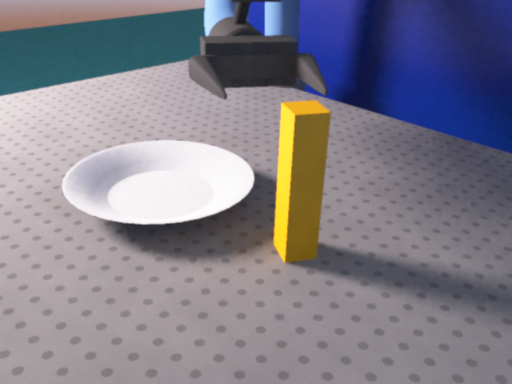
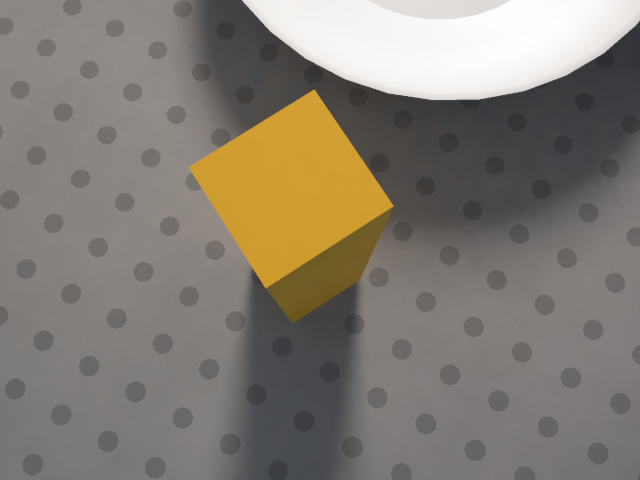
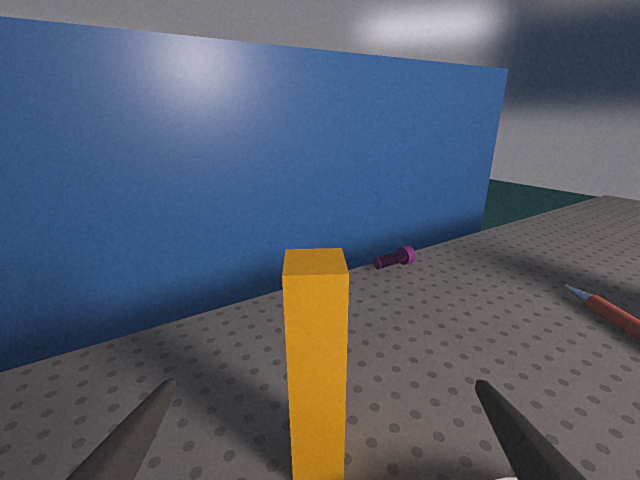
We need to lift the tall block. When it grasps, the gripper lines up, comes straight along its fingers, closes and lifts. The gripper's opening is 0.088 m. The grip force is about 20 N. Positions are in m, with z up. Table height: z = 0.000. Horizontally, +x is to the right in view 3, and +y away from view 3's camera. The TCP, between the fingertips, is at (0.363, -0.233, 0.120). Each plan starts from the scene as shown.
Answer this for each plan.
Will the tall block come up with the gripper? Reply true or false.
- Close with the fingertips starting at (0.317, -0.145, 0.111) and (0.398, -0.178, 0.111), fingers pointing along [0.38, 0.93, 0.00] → true
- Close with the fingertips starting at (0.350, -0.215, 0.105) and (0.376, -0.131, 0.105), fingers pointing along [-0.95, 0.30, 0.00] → true
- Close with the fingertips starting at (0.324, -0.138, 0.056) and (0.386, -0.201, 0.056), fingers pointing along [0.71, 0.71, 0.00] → false
